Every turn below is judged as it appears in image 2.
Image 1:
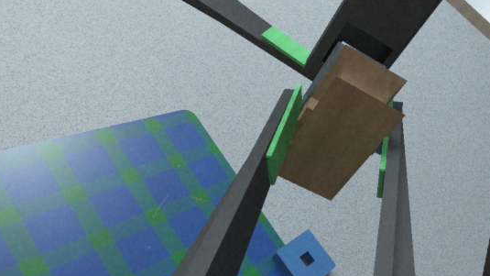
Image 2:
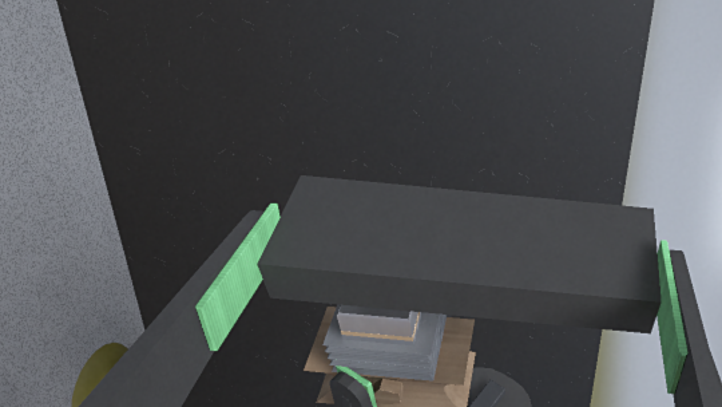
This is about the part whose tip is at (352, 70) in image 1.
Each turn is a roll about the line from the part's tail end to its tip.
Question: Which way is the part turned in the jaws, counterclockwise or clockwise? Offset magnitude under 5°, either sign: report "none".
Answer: counterclockwise
